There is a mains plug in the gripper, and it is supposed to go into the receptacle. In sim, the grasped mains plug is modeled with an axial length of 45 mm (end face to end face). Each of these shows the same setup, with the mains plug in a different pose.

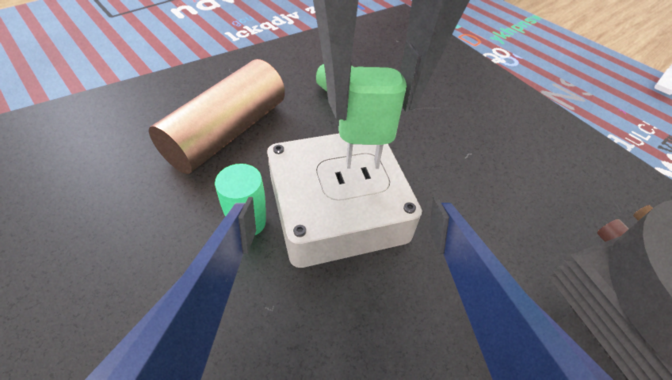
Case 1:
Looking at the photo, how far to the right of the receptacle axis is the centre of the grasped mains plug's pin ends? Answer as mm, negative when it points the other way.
3.6
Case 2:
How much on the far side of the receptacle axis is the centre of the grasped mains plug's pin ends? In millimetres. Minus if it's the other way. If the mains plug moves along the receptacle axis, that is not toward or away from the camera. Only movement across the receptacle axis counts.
-0.1
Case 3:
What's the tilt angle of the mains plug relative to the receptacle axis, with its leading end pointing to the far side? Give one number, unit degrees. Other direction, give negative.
-3
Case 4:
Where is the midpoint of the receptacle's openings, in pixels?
(352, 175)
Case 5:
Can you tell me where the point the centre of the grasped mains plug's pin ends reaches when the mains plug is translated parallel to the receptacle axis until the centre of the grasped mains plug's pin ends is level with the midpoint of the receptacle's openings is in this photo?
(360, 176)
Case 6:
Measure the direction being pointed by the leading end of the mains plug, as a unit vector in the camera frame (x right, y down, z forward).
[-0.05, 0.66, 0.75]

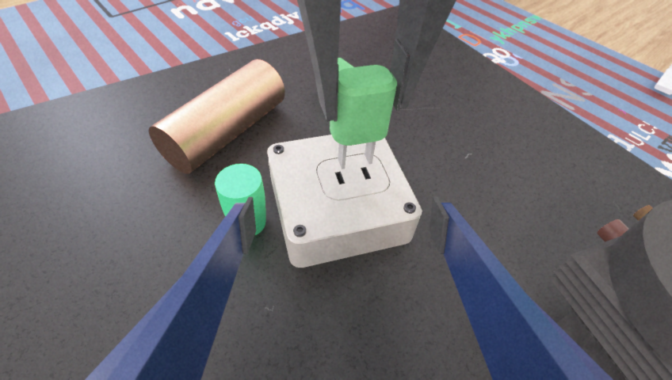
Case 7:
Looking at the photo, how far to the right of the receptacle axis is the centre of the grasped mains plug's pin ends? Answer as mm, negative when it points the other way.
0.1
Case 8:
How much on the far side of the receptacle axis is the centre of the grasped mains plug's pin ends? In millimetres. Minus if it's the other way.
0.2
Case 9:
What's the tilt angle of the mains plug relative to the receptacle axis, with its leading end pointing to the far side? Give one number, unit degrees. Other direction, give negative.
0
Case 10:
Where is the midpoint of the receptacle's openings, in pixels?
(352, 175)
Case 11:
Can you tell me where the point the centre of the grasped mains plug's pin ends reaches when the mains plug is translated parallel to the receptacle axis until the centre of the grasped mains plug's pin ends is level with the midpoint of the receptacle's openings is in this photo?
(353, 175)
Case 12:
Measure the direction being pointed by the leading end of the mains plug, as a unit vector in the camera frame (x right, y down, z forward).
[-0.04, 0.63, 0.77]

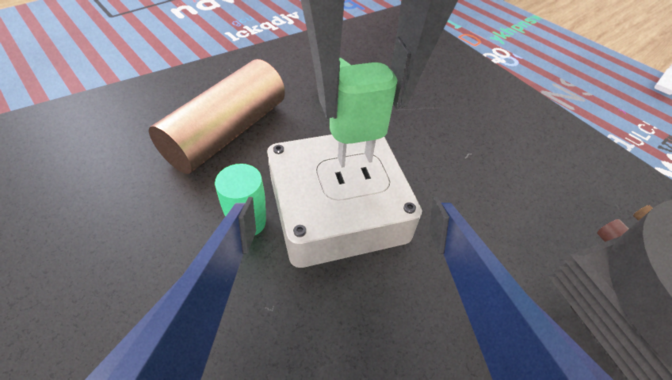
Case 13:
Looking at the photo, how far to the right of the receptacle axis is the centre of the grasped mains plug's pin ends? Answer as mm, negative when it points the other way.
0.0
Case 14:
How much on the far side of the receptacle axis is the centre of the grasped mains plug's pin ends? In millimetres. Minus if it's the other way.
0.0
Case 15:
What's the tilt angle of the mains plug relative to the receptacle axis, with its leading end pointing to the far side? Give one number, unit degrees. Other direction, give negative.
0
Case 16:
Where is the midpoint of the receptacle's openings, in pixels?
(352, 175)
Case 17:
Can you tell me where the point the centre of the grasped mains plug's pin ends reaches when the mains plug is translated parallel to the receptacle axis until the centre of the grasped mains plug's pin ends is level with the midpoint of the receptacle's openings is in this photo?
(352, 175)
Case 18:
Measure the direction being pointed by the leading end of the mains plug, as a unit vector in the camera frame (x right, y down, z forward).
[-0.04, 0.63, 0.77]

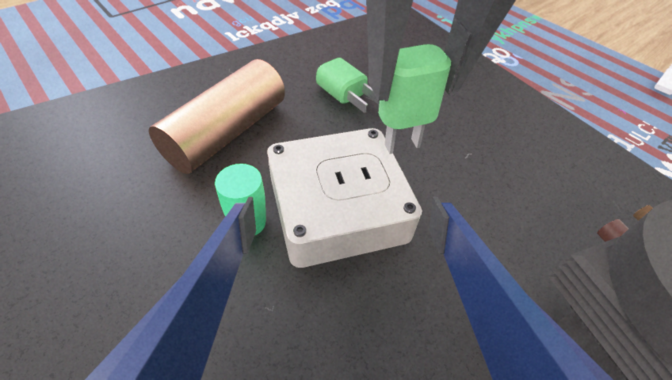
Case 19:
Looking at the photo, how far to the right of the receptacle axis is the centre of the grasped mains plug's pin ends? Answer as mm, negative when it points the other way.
19.5
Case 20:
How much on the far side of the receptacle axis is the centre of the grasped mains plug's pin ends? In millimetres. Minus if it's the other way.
7.6
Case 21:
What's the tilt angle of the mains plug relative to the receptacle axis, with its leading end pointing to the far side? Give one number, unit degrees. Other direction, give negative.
1
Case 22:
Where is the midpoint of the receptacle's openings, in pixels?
(352, 175)
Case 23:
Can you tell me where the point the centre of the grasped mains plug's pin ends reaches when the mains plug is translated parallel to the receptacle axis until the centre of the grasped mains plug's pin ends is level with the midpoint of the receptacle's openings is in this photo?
(396, 171)
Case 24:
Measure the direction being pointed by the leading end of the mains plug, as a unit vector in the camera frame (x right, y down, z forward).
[0.01, 0.62, 0.78]

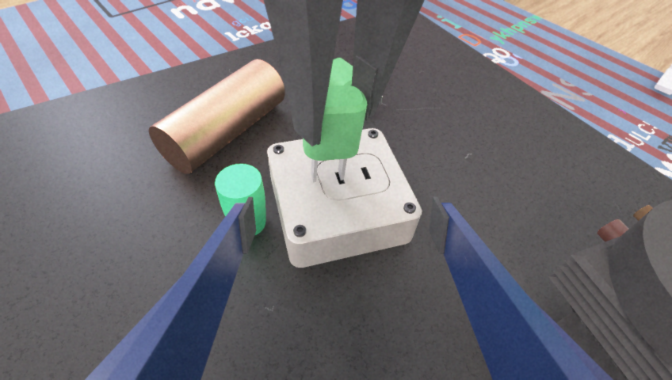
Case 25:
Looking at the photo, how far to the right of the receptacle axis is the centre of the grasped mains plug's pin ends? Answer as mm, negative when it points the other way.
-11.8
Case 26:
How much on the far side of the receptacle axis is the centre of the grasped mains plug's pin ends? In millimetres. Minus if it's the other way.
-3.3
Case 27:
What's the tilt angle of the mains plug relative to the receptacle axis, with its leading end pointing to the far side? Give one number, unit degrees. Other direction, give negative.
-1
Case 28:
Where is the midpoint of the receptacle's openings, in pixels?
(352, 175)
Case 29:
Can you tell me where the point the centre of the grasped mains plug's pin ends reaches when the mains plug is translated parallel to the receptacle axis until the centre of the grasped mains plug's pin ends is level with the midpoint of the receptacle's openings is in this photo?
(327, 178)
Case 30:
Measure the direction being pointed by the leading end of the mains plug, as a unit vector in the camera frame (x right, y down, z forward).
[-0.09, 0.64, 0.76]
